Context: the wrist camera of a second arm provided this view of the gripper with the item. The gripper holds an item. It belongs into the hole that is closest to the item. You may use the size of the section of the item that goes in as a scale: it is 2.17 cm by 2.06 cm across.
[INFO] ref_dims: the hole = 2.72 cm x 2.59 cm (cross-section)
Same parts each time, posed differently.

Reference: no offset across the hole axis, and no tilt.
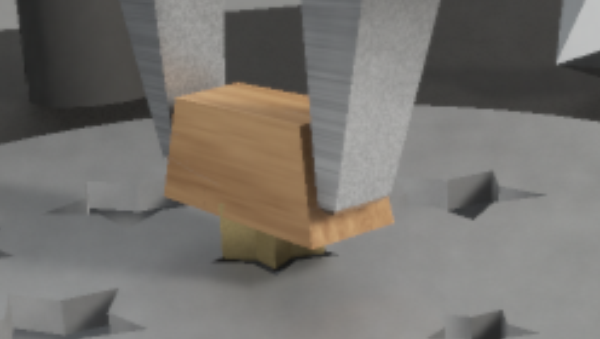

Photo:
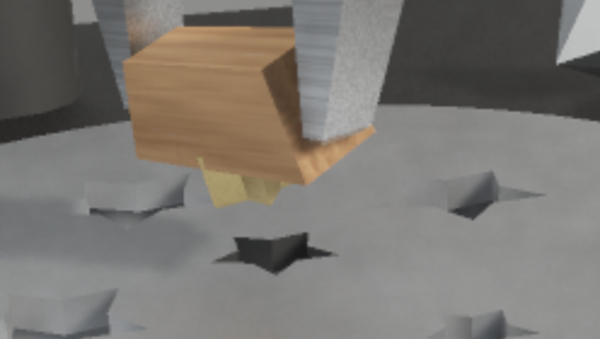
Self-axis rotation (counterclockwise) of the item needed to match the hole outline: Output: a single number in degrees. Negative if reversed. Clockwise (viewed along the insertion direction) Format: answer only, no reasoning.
-7
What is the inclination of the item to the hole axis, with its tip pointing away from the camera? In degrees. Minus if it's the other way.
10
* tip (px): (261, 185)
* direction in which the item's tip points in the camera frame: [0.36, 0.81, 0.46]

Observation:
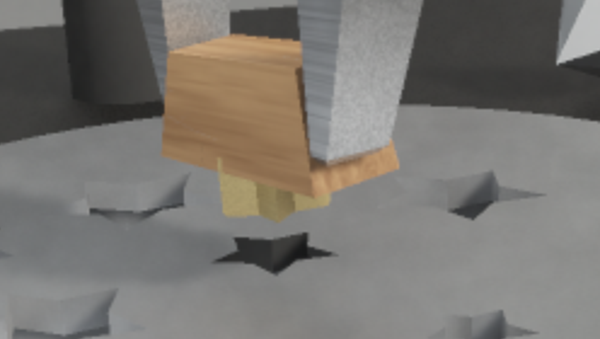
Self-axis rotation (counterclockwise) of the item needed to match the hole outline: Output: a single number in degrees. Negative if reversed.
0
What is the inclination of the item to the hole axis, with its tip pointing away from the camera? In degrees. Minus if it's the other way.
0
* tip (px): (276, 206)
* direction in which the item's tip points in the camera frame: [0.16, 0.92, 0.36]

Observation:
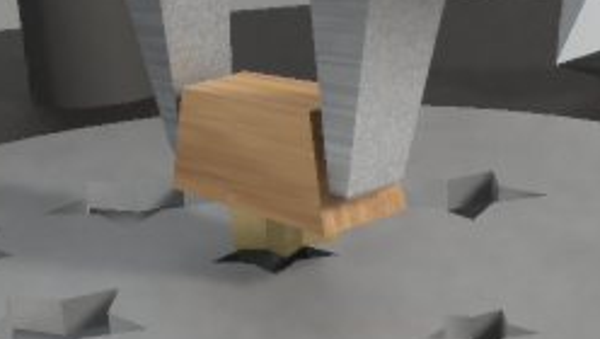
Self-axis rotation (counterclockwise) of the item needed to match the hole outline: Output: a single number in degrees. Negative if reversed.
0
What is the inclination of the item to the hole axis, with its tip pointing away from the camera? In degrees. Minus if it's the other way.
0
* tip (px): (283, 240)
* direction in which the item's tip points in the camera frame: [0.13, 0.92, 0.36]

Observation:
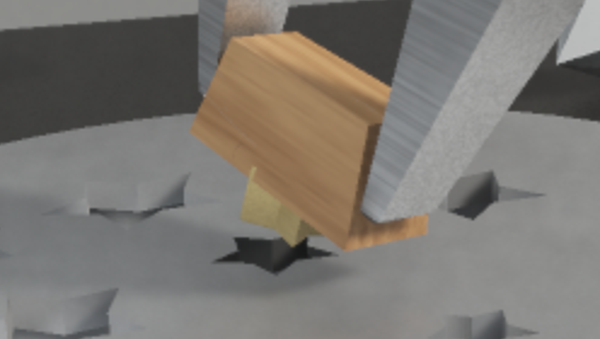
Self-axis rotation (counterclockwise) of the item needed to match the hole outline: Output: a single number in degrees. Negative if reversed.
0
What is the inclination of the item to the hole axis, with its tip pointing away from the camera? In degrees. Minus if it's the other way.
10
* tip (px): (290, 221)
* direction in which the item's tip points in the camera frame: [-0.12, 0.83, 0.54]
